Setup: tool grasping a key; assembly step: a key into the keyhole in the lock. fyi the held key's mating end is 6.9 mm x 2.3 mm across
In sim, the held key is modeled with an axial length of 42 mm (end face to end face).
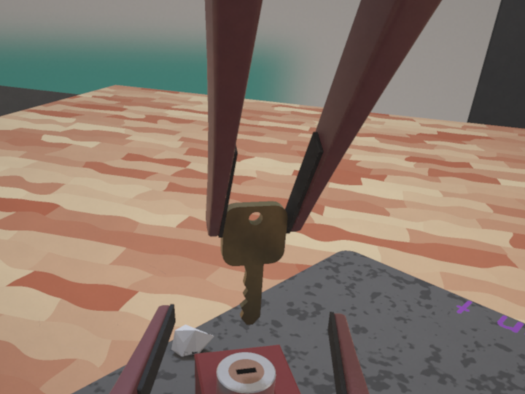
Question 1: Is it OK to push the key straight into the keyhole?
Yes. It's lined up and straight, so push it straight in.
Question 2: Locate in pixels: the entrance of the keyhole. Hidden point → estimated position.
[246, 371]
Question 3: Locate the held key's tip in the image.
[249, 322]
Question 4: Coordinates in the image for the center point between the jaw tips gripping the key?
[252, 227]
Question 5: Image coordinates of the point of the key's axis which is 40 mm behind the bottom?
[254, 211]
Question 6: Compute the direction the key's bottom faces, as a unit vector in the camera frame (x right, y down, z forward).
[-0.05, 0.85, 0.52]
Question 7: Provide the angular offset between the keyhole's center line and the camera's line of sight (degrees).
48°
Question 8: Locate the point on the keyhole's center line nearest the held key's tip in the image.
[249, 322]
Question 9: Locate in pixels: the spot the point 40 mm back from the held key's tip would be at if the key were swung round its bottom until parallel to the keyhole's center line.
[255, 211]
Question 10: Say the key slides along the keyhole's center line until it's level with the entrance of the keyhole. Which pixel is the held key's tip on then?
[246, 371]
